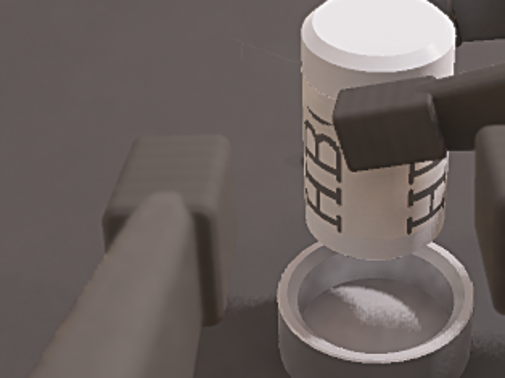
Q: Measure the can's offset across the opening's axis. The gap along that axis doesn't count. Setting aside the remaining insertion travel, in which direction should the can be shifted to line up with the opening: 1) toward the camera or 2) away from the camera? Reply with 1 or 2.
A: 1
